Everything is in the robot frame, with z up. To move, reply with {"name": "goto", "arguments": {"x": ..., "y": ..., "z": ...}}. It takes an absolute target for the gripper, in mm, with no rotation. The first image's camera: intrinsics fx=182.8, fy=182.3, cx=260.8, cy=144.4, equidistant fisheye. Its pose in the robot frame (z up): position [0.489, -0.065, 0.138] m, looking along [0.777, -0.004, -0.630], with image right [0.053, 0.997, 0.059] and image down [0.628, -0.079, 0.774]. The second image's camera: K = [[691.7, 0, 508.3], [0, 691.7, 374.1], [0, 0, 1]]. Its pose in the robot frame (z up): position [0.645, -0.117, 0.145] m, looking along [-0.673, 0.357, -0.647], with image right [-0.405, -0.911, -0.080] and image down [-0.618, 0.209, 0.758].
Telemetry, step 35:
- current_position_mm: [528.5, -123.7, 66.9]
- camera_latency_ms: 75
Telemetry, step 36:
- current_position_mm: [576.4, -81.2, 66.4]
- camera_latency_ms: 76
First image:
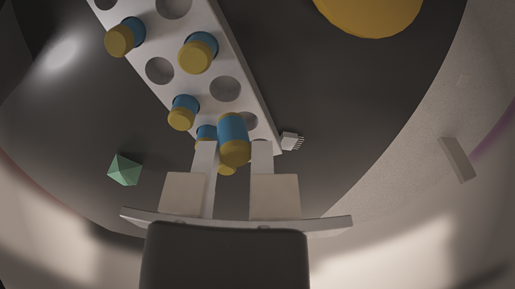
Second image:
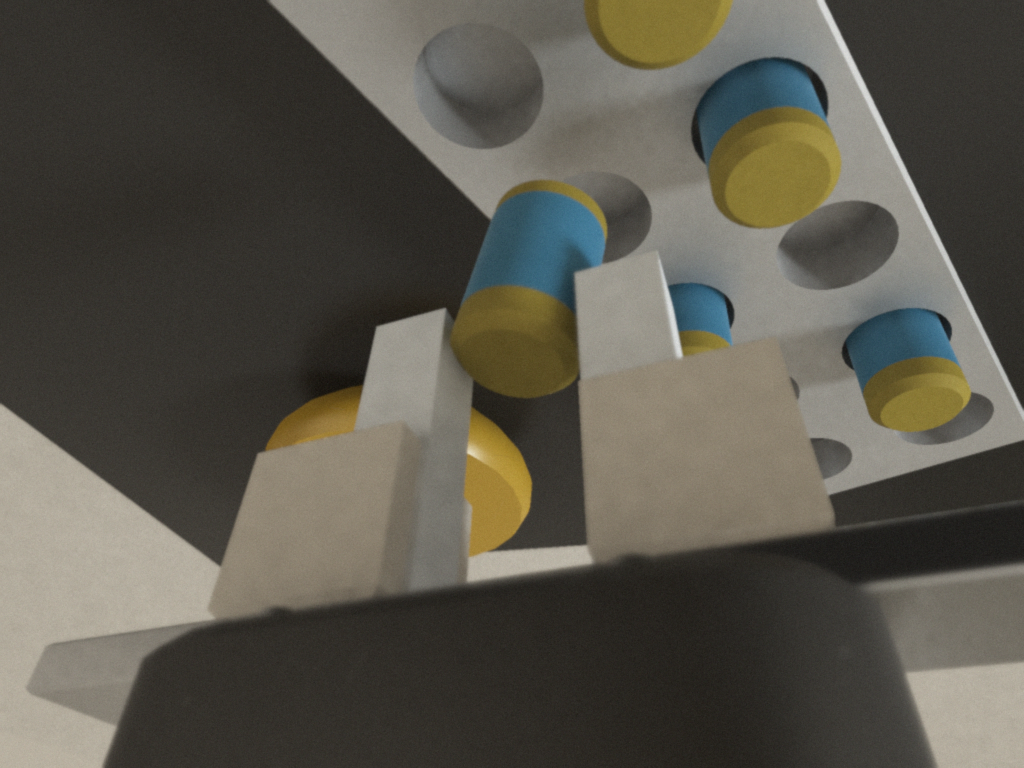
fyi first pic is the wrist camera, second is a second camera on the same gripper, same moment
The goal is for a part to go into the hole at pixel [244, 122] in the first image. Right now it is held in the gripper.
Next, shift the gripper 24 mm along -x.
{"name": "goto", "arguments": {"x": 552.4, "y": -81.2, "z": 66.4}}
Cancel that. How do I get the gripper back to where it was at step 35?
{"name": "goto", "arguments": {"x": 528.5, "y": -123.7, "z": 66.9}}
